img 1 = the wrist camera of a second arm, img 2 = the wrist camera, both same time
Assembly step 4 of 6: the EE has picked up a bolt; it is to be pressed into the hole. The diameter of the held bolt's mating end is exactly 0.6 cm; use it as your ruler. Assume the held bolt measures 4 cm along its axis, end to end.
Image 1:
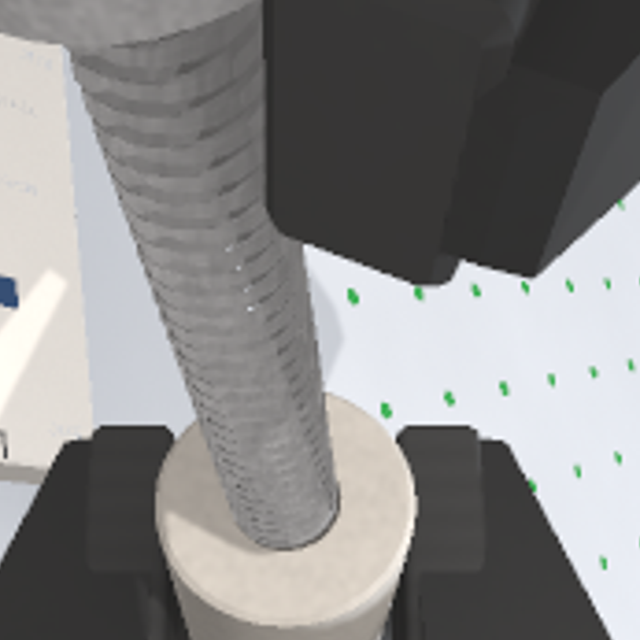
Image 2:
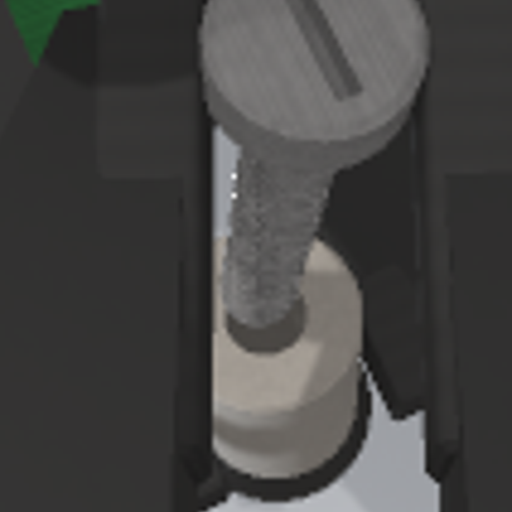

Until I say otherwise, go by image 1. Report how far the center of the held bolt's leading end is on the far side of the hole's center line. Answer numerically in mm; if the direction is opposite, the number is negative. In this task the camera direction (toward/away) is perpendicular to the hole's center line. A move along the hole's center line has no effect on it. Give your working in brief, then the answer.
Image 1: tip at (284, 501), hole at (285, 498)
Image 2: tip at (257, 289), hole at (265, 315)
Let g be the gap along the axis, d the offset away from image 1's camera, and s the offset to the right in image 1
s ≈ 0.0 mm
In image 1 it looks -0.1 mm out along the axis: 0.39 g + 0.92 d = -0.1
In image 2 it looks 2.0 mm out along the axis: 0.3 g - 0.91 d - 0.29 s = 2.0
Solving: g = 2.8 mm, d = -1.3 mm
Answer: -1.3
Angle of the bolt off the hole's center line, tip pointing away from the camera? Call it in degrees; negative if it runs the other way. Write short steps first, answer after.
Tip at (284, 501)
30 mm back along its center line: (173, 54)
If it were straight, that would be at (284, 85)
The difference has a component of 37.5 px further from the camera
At about 27.58 px/mm, that's 37.5 / 27.58 = 1.4 mm
Its back end leans asin(1.4 / 30) = 3° that way, so its tip points nearer to the camera
Answer: -3
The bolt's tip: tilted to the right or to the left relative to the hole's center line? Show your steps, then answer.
Tip at (284, 501)
30 mm back along its center line: (173, 54)
If it were straight, that would be at (284, 85)
The difference has a component of 112.2 px to the left
At about 34.88 px/mm, that's 112.2 / 34.88 = 3.2 mm
Its back end leans asin(3.2 / 30) = 6° that way, so its tip points to the right
Answer: right
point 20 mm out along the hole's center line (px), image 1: (285, 300)
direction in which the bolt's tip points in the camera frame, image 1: [0.11, 0.37, 0.92]
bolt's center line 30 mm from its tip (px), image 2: (297, 117)
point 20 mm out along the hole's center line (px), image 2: (253, 220)
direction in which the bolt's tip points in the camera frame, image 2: [-0.10, 0.38, 0.92]
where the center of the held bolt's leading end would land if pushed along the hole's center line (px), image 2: (259, 300)
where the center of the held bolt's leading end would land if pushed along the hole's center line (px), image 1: (284, 519)
